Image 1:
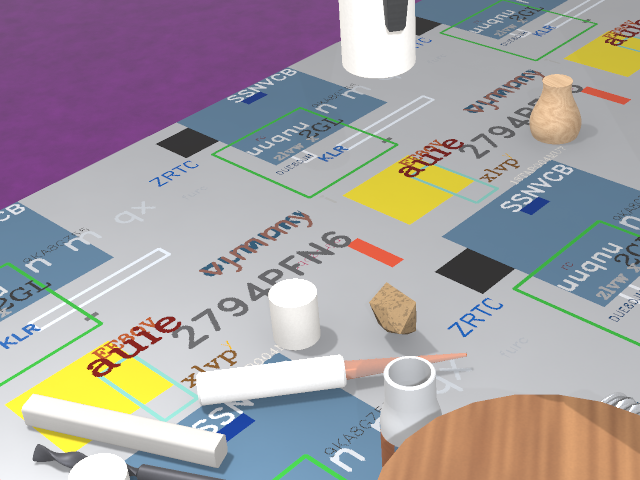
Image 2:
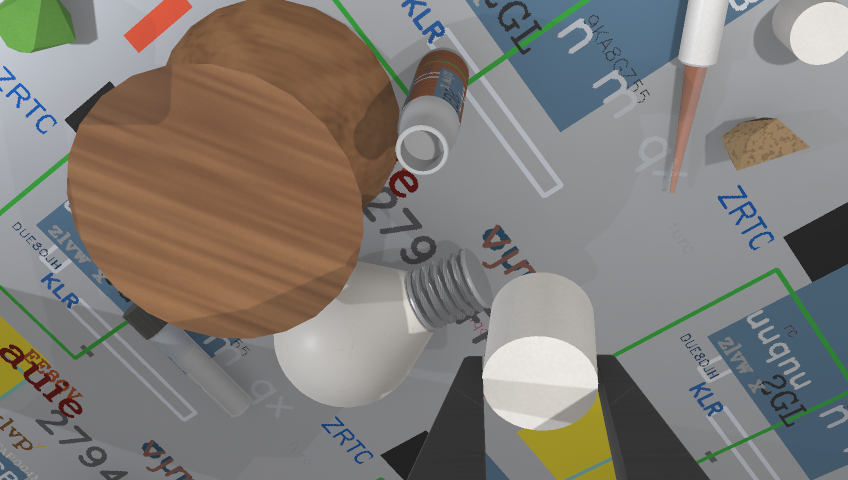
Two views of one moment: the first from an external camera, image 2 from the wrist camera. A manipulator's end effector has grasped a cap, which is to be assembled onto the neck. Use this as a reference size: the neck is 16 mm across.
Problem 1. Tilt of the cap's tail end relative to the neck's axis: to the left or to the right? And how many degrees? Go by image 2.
Left, 2°
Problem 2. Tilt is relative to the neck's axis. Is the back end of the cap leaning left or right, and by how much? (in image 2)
Left, 2°
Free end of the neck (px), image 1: [409, 372]
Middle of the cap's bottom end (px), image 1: [378, 61]
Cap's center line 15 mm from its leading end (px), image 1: [377, 12]
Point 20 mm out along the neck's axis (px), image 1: [408, 320]
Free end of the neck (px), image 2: [422, 150]
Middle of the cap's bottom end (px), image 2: [541, 316]
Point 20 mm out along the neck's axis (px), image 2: [414, 177]
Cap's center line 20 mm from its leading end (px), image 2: [539, 373]
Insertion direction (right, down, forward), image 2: [0.10, -0.45, 0.89]
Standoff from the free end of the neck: 87.9 mm
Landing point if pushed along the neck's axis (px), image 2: [535, 157]
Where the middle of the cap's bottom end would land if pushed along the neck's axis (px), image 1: [389, 306]
